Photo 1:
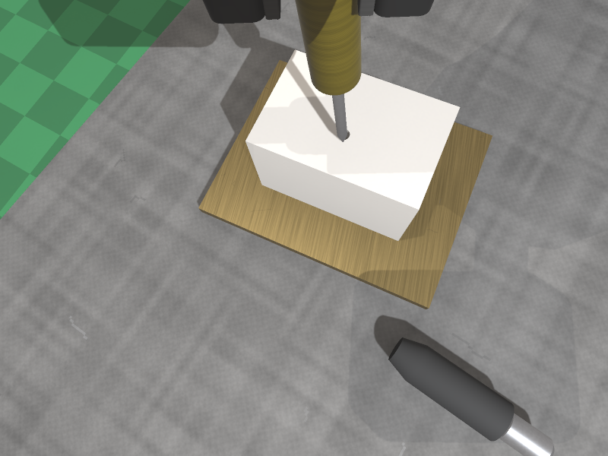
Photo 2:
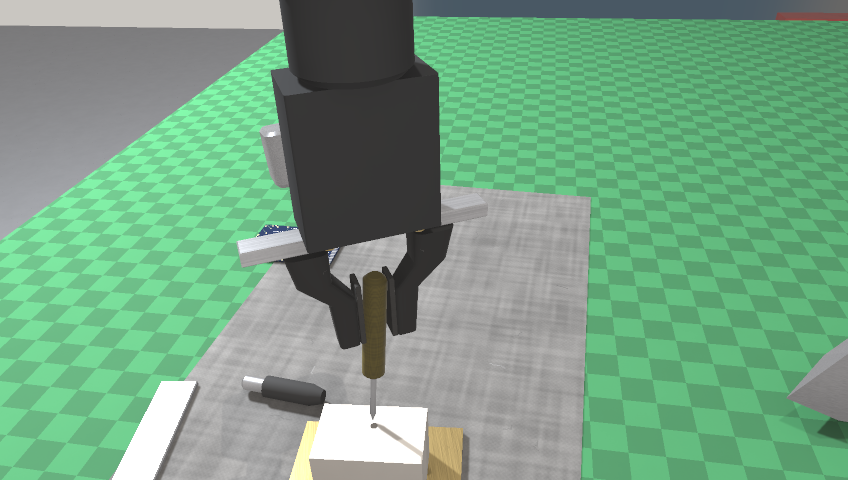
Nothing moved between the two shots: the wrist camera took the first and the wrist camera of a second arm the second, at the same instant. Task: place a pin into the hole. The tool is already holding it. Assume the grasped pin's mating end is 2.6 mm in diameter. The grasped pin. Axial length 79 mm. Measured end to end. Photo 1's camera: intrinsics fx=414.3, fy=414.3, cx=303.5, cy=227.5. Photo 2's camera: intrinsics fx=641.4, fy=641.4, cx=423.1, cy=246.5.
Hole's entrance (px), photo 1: (343, 134)
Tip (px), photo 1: (342, 141)
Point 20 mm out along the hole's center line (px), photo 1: (347, 89)
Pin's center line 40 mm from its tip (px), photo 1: (331, 33)
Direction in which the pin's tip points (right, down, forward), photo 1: [0.14, 0.27, 0.95]
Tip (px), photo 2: (372, 419)
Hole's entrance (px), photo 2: (374, 425)
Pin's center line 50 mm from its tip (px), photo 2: (374, 333)
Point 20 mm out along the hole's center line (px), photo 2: (370, 394)
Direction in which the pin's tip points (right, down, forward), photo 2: [-0.05, 0.86, 0.50]
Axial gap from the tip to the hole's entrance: 1 mm
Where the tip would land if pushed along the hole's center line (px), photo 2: (373, 421)
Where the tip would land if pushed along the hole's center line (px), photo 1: (342, 143)
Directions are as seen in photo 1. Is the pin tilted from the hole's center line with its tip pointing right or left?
Right
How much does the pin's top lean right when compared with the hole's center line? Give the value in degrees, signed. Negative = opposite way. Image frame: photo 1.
-5
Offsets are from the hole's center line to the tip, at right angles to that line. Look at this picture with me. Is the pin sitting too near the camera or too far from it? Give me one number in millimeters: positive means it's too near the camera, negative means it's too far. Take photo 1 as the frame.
+3 mm
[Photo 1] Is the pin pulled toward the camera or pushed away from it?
pulled
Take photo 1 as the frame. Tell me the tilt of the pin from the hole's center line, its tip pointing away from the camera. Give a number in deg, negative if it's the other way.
2
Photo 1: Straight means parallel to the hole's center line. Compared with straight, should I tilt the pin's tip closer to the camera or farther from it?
Closer to the camera.
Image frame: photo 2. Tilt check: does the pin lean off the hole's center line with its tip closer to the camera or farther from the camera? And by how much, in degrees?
Closer, 2°
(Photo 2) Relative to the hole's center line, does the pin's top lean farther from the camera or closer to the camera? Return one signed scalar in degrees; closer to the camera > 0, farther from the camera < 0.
-2
